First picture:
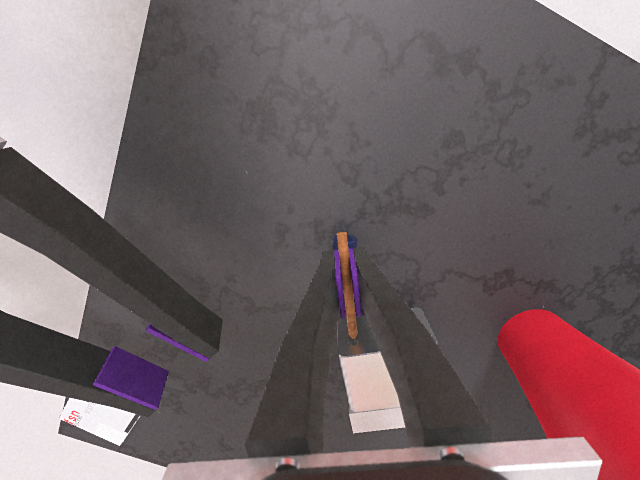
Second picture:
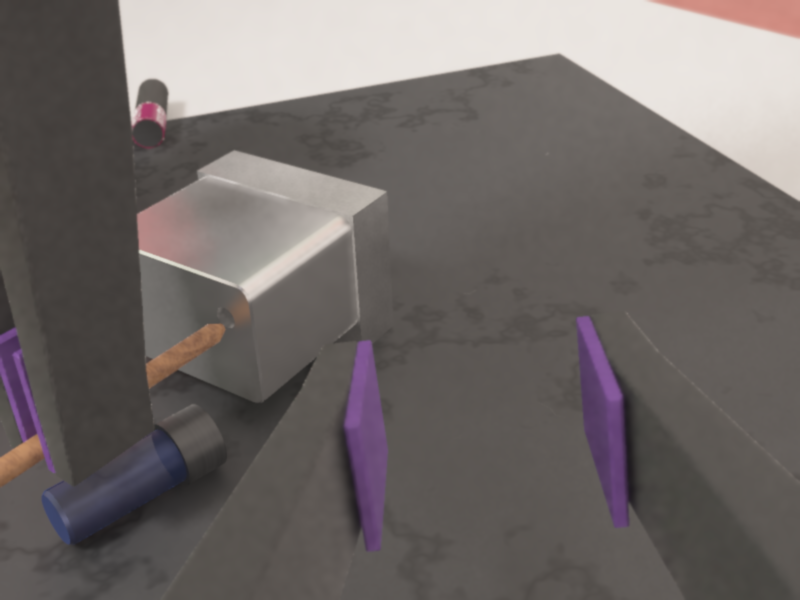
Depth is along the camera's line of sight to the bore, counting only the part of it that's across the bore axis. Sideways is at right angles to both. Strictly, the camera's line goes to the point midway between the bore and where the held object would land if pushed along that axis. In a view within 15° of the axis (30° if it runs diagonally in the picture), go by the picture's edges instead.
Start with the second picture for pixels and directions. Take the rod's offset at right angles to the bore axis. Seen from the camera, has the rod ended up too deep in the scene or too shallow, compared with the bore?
Too deep
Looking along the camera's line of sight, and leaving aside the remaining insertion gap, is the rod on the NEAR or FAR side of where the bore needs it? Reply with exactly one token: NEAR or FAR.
FAR
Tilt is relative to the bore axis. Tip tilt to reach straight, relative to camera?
3° away from the camera.
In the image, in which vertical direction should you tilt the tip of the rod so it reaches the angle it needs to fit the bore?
Up
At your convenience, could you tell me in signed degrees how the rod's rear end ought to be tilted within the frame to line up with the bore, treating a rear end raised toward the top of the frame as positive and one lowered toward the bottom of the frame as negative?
-2°
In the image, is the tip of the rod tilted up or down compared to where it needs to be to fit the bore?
down
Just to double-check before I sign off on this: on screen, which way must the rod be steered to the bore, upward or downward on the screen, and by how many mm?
Upward, 1.5 mm
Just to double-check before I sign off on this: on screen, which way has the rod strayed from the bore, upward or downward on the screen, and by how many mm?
Downward, 1.5 mm
